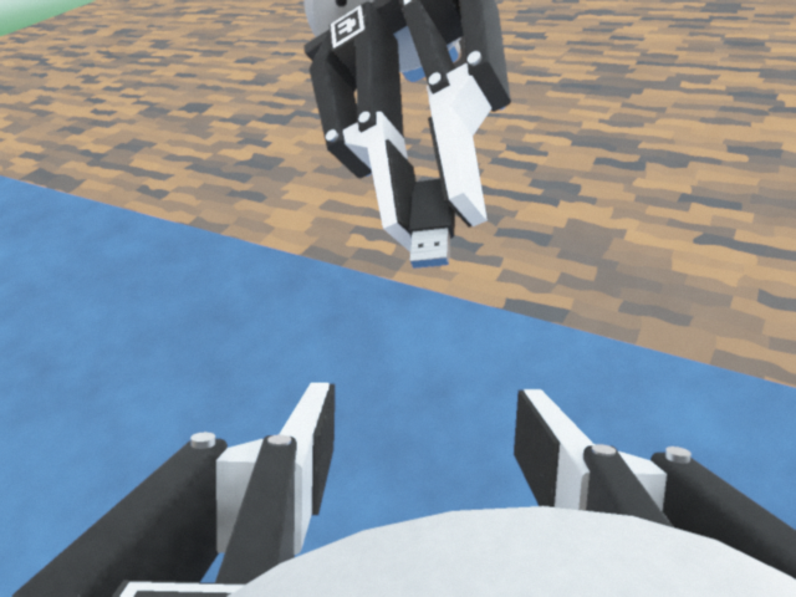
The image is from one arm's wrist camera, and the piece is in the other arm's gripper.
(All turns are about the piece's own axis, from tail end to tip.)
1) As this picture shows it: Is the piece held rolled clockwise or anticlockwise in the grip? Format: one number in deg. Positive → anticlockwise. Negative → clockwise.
-16
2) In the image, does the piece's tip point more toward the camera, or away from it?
toward
